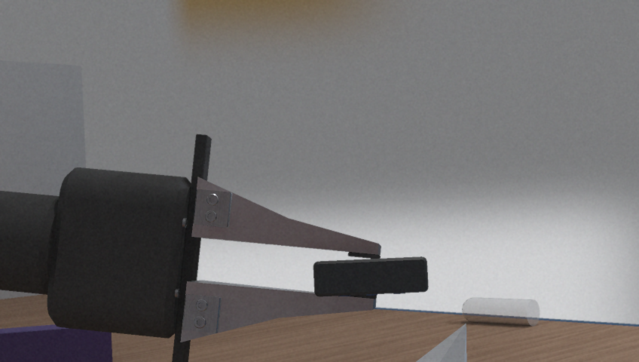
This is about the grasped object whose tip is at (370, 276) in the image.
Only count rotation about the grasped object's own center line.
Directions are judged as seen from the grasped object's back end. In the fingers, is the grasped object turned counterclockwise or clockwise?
clockwise
